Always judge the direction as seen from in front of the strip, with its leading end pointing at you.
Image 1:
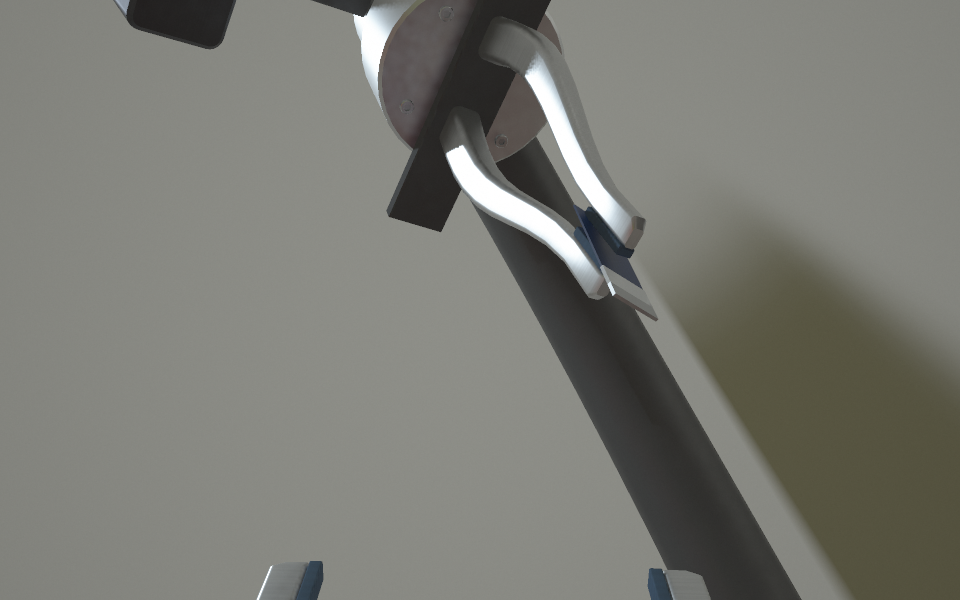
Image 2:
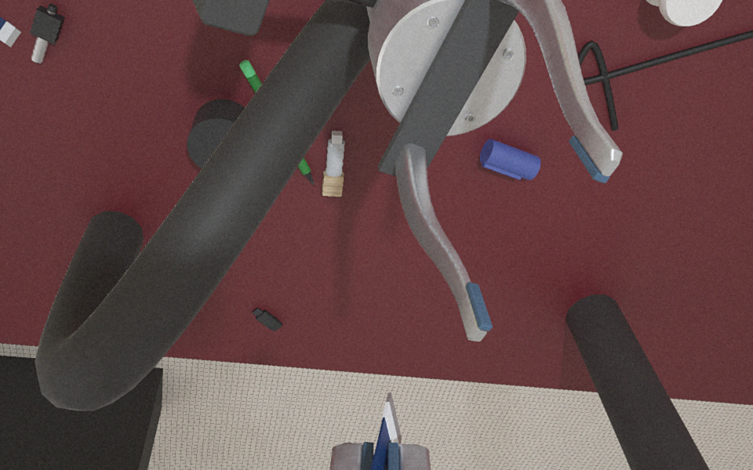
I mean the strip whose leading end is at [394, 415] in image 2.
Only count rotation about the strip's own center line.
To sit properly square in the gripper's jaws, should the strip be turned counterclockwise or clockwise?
Counterclockwise

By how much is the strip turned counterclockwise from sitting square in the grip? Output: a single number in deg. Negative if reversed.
-13
